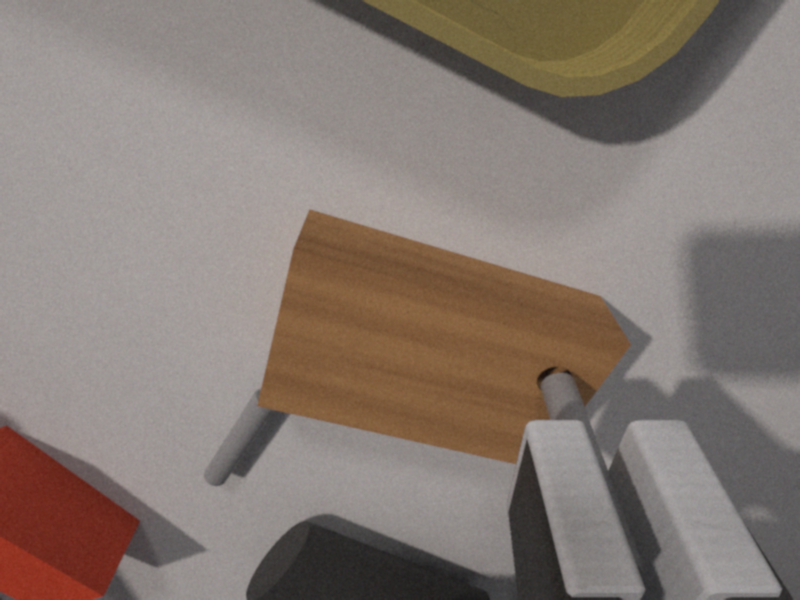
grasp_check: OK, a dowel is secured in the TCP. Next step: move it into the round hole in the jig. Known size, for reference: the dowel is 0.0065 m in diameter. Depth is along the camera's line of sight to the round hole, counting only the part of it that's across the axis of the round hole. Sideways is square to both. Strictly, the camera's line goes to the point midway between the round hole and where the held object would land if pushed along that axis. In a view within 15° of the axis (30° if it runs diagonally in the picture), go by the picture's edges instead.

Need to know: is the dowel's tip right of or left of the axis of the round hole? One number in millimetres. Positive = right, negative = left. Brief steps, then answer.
Leading end at (557, 382), round hole at (554, 379)
Gap along the axis ≈ 1.6 mm
Pushed straight in, it lands at (554, 377)
Its miss has a component of 1.4 px right
Scale that way ≈ 5.21 px/mm
Offset = 1.4 / 5.21 = 0.3 mm
Answer: 0.3
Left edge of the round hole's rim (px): (537, 385)
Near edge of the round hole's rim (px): (549, 367)
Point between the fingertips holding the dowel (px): (587, 467)
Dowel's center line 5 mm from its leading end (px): (563, 402)
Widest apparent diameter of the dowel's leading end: 29 px
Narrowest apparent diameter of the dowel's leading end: 19 px
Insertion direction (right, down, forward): [0.00, -0.55, 0.84]
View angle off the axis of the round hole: 45°
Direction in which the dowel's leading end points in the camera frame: [0.01, -0.61, 0.79]
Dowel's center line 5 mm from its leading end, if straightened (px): (564, 401)
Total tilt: 4°
